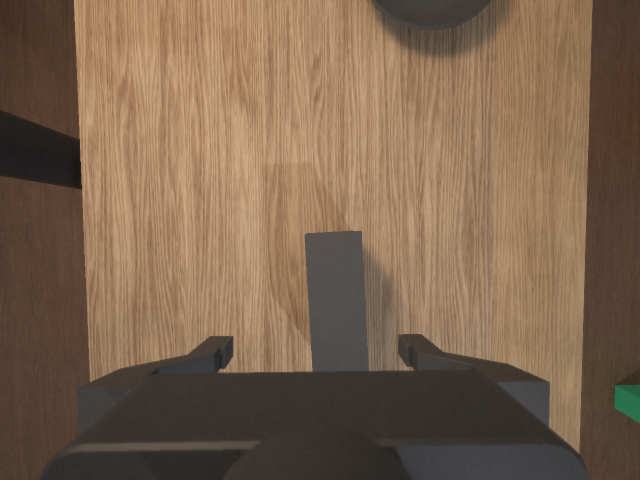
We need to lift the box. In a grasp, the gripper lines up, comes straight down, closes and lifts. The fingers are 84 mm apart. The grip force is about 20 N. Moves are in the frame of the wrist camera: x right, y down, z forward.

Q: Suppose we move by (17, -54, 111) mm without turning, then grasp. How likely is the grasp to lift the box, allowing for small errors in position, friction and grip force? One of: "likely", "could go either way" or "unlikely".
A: likely

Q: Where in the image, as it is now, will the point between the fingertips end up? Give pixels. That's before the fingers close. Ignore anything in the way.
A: (337, 239)

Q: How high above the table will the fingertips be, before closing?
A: 55 mm

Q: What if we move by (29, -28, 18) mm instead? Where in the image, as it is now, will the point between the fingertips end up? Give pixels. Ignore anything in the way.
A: (367, 285)

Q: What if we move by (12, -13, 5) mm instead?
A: (339, 316)
